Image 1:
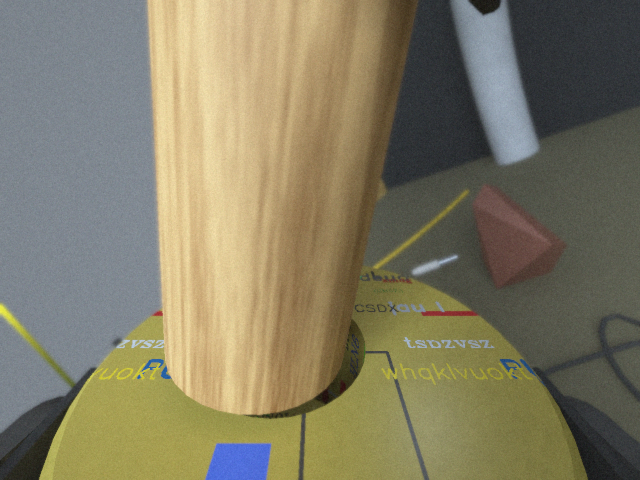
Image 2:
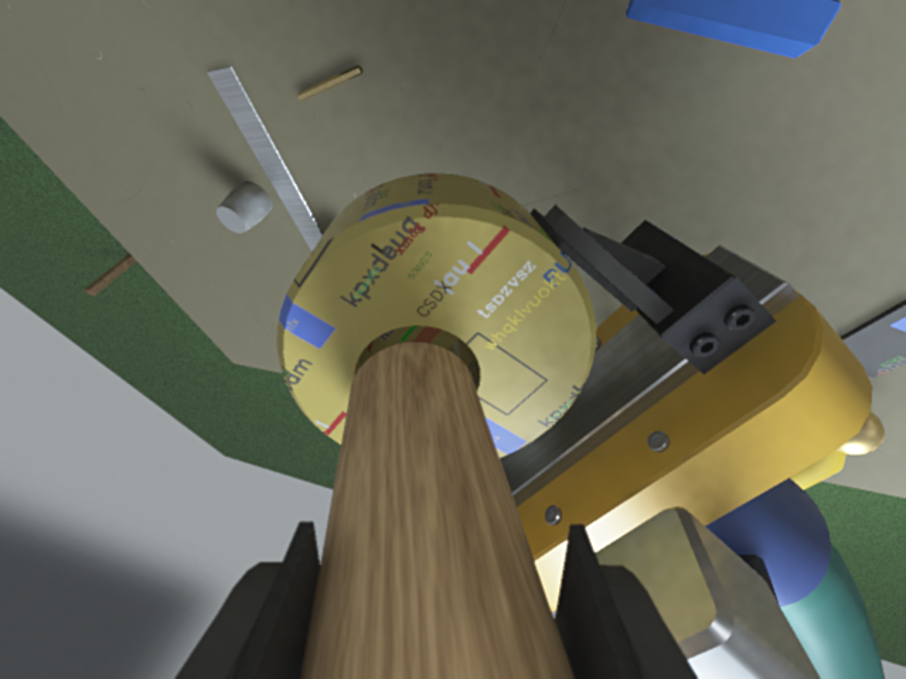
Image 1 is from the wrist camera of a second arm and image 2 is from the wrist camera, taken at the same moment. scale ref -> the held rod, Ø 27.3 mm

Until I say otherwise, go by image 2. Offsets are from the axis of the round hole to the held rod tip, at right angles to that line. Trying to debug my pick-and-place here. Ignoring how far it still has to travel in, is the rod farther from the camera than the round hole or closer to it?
Farther
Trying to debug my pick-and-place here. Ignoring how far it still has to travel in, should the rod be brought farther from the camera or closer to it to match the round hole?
Closer
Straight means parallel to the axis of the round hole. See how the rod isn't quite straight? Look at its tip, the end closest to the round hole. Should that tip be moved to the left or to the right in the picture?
Right
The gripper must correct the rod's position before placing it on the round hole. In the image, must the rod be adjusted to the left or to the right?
To the right
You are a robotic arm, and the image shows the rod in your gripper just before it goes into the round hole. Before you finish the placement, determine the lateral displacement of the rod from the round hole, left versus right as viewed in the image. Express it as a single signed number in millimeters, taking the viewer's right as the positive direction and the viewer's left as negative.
-1 mm
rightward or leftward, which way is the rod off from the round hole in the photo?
leftward
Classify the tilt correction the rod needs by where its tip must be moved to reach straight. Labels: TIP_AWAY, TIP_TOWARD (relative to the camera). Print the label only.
TIP_TOWARD
